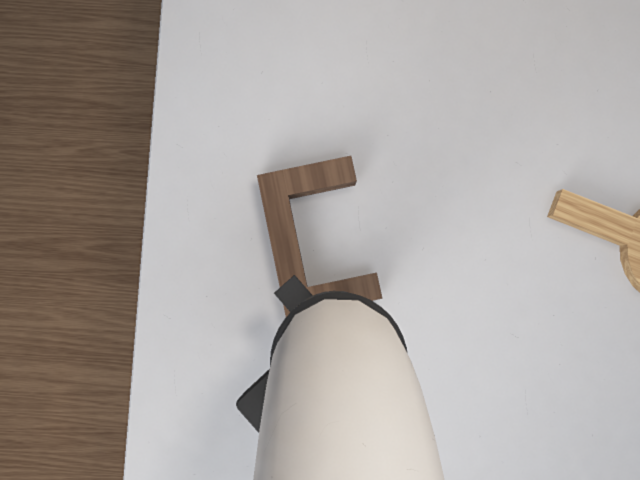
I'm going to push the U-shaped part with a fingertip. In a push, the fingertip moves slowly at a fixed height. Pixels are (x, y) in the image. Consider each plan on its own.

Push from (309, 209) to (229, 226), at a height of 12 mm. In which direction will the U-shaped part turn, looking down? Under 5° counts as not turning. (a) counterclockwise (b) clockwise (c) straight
a

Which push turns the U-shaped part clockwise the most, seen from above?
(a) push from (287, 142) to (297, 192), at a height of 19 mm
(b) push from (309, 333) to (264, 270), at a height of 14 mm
(b)

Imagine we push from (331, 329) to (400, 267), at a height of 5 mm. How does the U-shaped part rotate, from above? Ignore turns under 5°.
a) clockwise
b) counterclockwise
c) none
b

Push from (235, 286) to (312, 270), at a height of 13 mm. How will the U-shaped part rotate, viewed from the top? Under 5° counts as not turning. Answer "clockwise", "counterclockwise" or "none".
counterclockwise

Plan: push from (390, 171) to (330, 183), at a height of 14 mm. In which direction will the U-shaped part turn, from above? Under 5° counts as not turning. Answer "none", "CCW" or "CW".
CCW

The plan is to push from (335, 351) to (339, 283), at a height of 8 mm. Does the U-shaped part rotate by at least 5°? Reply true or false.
true

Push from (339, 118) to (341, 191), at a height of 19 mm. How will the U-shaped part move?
It slides, and turns clockwise by about 10° (seen from above).

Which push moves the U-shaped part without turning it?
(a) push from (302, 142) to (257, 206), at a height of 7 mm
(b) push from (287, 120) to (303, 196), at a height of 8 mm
(b)
